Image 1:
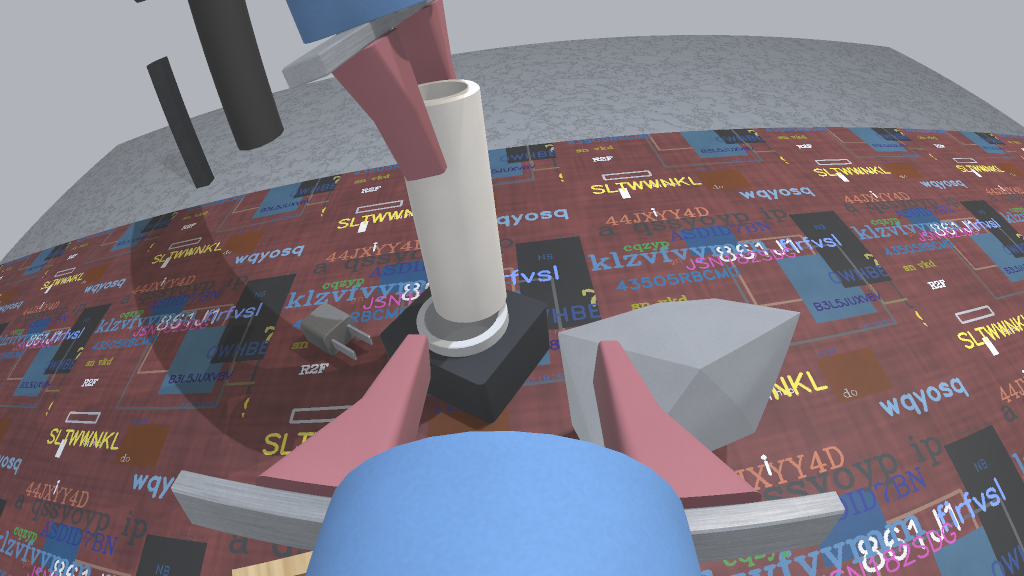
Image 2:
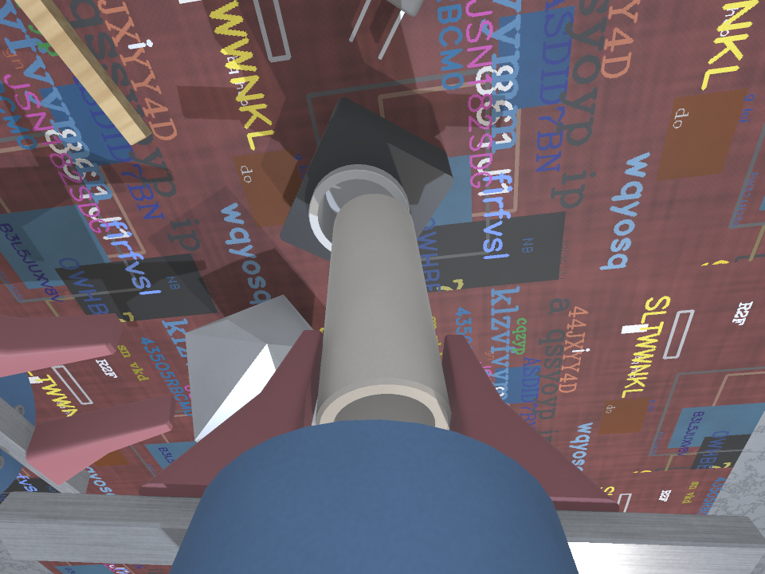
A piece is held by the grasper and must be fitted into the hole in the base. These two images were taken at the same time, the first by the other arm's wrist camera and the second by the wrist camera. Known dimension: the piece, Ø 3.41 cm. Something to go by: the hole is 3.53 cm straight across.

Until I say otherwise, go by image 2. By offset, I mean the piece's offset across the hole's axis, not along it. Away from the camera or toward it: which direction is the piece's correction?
Toward the camera.
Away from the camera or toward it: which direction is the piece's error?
Away from the camera.
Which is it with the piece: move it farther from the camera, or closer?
Move it closer to the camera, 3.2 mm.
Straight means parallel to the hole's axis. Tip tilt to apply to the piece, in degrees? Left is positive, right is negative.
-4°
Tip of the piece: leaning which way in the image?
Left
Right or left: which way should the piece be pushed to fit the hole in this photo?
It should be pushed to the left.
